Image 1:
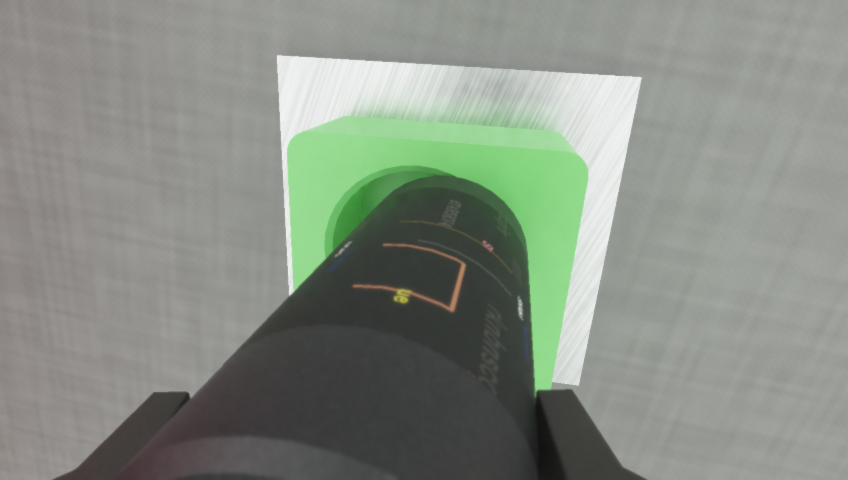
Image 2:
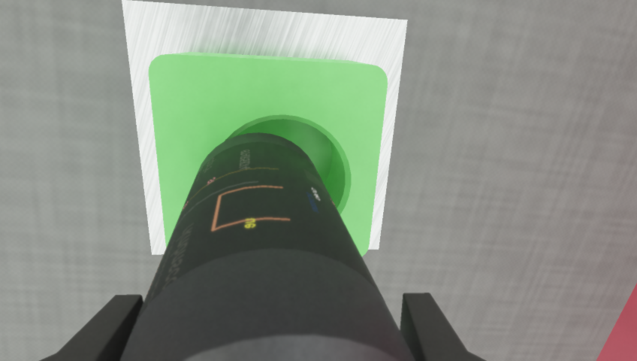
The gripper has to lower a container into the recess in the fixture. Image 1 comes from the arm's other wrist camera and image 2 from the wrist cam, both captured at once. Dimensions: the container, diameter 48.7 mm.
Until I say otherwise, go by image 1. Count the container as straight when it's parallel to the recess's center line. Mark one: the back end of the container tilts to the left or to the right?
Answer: left

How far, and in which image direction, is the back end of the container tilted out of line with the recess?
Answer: 2° to the left

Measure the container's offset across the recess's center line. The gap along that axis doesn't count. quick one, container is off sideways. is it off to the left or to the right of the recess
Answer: to the right

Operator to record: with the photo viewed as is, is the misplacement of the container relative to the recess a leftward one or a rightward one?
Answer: Rightward

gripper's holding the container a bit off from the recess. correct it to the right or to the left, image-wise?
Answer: to the left

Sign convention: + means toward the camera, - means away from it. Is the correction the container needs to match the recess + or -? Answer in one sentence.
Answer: The correction is -.

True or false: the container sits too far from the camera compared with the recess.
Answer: False

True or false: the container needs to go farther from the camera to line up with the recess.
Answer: True
